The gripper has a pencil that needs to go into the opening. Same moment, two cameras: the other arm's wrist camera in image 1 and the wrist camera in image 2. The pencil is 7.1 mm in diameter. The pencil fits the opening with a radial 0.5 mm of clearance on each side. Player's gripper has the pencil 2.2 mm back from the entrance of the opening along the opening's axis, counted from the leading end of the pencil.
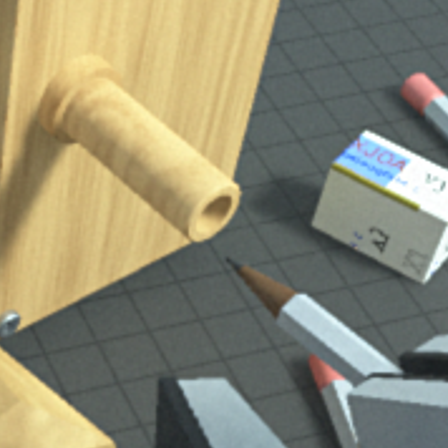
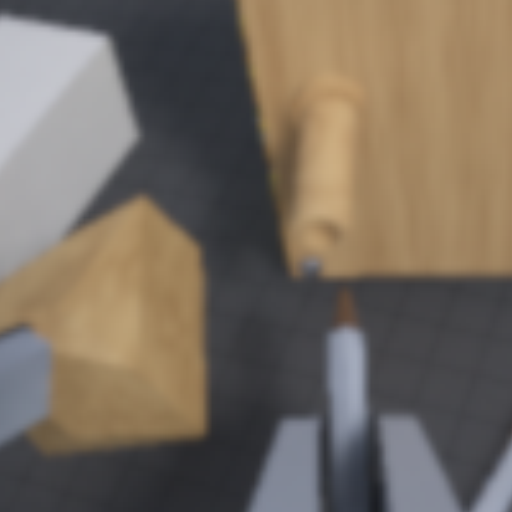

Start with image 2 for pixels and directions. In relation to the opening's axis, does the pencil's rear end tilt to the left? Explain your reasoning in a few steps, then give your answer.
Leading end at [343, 277]
50 mm back along its center line: [350, 496]
If it were straight, that would be at [332, 494]
The difference has a component of 18.2 px to the right
At about 5.53 px/mm, that's 18.2 / 5.53 = 3.3 mm
Its rear end leans asin(3.3 / 50) = 4° that way, so its leading end points to the left
Final answer: No
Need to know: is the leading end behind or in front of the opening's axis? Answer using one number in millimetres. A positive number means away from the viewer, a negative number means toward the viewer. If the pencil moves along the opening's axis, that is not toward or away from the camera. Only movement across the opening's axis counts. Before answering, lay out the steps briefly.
Image 2: leading end at [343, 277], opening at [321, 235]
Image 1: leading end at [226, 257], opening at [214, 214]
Let g be the gap along the axis, d the offset away from image 2's camera, and s the offset to the right in image 2
s ≈ 5.0 mm
In image 2 it looks 8.3 mm out along the axis: 0.76 g + 0.65 d - 0.01 s = 8.3
In image 1 it looks 4.4 mm across the axis (down is positive): 0.75 d - 0.66 s = 4.4
Solving: g = 2.2 mm, d = 10.3 mm
Final answer: 10.3
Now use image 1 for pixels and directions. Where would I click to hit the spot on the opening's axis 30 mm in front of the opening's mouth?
[338, 320]
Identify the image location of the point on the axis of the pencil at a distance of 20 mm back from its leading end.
[310, 325]
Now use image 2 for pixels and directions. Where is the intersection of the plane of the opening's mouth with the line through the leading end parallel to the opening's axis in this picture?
[344, 268]
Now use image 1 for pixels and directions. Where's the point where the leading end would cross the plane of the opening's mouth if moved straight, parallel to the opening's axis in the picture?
[218, 250]
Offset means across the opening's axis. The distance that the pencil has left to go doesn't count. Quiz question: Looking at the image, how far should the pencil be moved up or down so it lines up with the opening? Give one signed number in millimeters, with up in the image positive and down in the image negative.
+4.3 mm
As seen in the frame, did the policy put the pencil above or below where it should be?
Below
